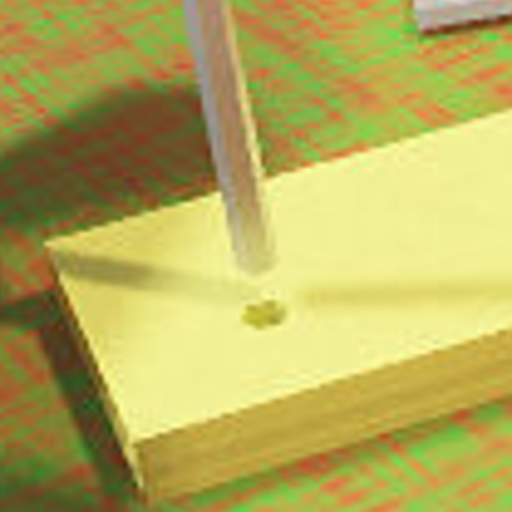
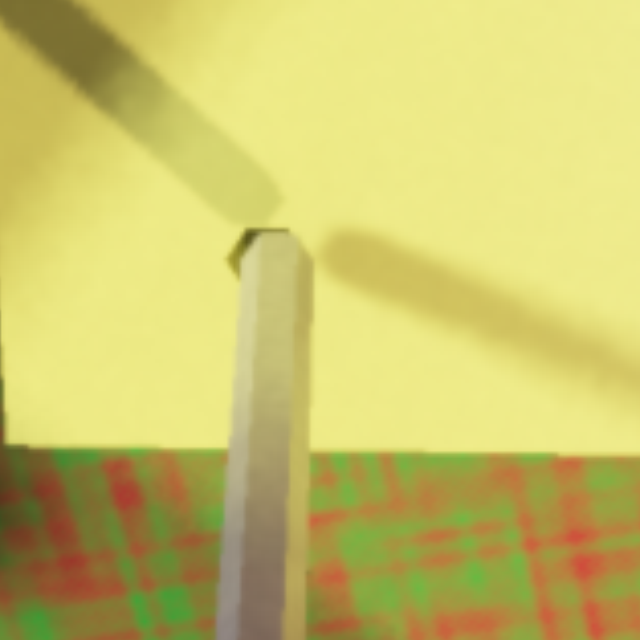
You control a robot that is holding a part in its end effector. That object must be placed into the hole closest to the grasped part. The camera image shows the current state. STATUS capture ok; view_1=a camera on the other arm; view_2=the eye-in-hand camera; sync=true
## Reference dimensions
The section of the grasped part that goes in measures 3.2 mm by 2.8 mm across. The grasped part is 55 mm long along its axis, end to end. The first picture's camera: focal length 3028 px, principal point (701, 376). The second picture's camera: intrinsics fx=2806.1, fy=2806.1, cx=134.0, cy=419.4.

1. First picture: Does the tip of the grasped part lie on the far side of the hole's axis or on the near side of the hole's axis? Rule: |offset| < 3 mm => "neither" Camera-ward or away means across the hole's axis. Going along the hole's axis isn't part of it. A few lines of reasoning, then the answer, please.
The first picture: leading end at (258, 265), hole at (265, 314)
The second picture: leading end at (278, 258), hole at (267, 260)
Let g be the gap along the axis, d the offset away from the first picture's camera, and s the offset to the right in the first picture
s ≈ 0.2 mm
In the first picture it looks 3.6 mm out along the axis: 0.83 g + 0.56 d = 3.6
In the second picture it looks -0.1 mm out along the axis: 0.5 g - 0.86 d + 0.1 s = -0.1
Solving: g = 3.0 mm, d = 1.9 mm
Answer: neither
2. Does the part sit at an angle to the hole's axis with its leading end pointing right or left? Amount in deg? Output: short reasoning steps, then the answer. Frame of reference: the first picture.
Leading end at (258, 265)
20 mm back along its center line: (209, 22)
If it were straight, that would be at (209, 23)
The difference has a component of 0.2 px right
At about 14.82 px/mm, that's 0.2 / 14.82 = 0.0 mm
Its back end leans asin(0.0 / 20) = 0° that way
Answer: 0°
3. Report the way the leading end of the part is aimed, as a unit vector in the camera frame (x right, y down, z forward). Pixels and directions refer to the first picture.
[0.08, 0.80, 0.59]
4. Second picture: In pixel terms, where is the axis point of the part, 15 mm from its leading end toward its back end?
(269, 445)
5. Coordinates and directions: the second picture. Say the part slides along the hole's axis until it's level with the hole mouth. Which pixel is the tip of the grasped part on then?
(279, 225)
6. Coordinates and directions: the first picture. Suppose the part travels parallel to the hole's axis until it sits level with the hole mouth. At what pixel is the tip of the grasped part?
(265, 299)
